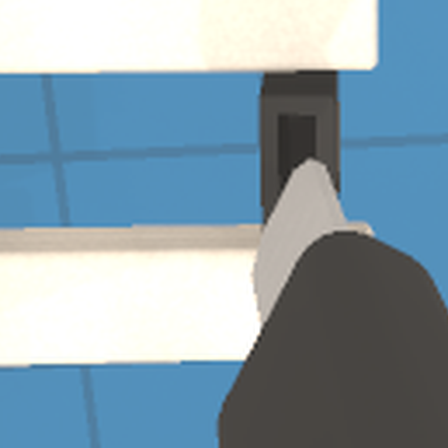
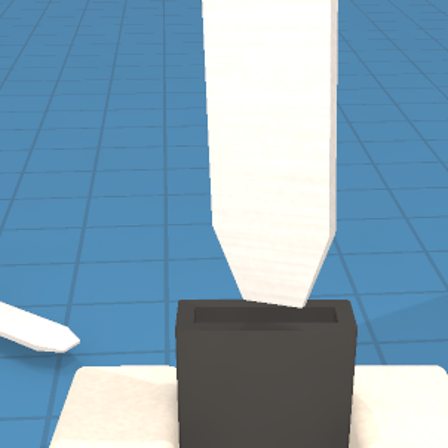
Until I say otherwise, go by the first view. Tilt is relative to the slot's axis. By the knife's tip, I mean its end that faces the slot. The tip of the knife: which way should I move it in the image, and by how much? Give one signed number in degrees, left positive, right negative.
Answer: -5°

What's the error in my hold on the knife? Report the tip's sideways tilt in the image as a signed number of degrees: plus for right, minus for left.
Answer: -5°

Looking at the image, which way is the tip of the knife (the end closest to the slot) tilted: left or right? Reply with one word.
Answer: left

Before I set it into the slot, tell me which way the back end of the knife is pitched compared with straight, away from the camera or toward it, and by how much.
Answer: Toward the camera by 3°

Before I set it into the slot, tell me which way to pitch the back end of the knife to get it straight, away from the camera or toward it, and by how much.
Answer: Away from the camera by 3°

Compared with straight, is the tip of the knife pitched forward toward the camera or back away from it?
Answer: The tip is pitched back away from the camera.

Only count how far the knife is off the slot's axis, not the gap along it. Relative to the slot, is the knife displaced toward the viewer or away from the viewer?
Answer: Away from the viewer

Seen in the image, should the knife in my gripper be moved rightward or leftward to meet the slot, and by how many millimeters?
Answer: Rightward, 1.4 mm

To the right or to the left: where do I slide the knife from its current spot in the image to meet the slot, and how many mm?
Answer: To the right, 1.4 mm

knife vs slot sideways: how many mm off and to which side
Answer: 1.4 mm, left

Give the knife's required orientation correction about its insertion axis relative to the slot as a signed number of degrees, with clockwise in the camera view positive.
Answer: -28°

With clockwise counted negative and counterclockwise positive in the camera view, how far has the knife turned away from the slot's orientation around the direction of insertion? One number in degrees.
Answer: -28°

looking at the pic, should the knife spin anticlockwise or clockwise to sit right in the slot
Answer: anticlockwise
